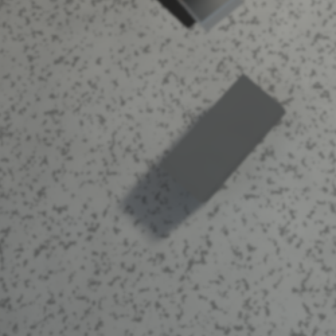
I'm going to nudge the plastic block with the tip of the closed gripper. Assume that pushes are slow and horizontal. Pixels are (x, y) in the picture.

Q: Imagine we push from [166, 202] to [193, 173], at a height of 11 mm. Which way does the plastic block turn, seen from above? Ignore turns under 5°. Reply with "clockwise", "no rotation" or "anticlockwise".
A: no rotation
